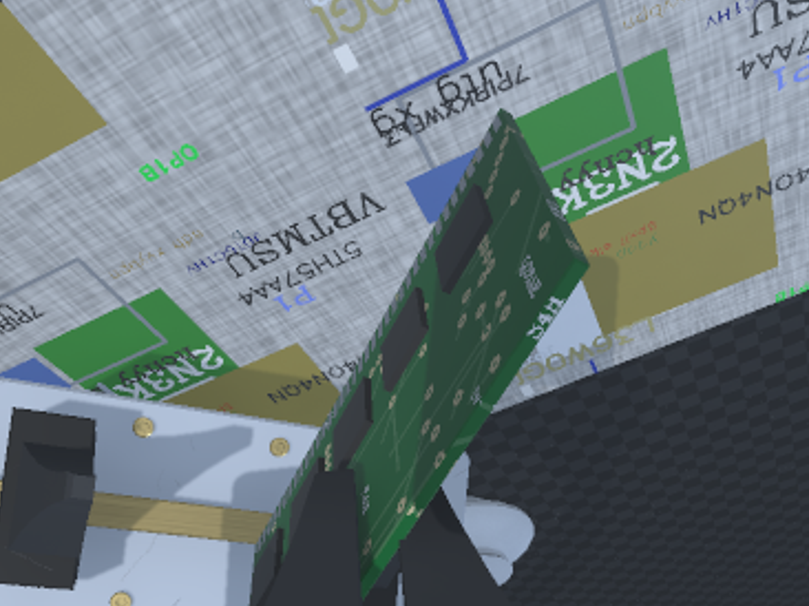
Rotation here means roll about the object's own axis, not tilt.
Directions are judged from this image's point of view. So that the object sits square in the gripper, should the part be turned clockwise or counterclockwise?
counterclockwise
